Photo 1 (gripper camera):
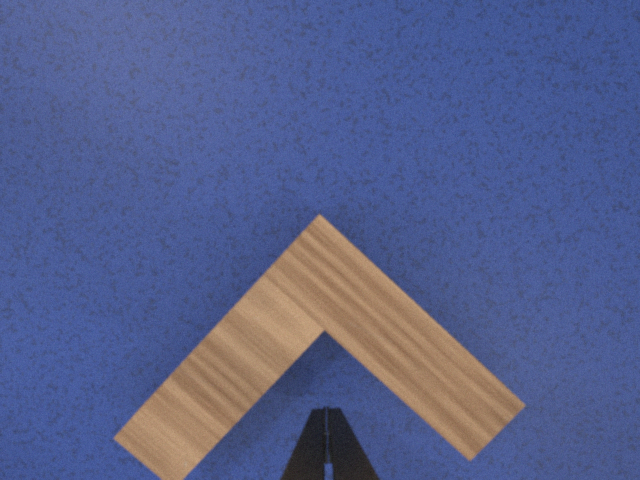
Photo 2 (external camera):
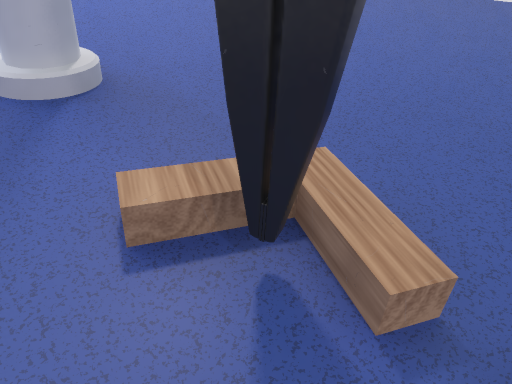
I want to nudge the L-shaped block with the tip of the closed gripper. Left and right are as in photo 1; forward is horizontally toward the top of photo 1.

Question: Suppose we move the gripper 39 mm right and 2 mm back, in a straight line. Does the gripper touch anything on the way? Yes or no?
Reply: Yes
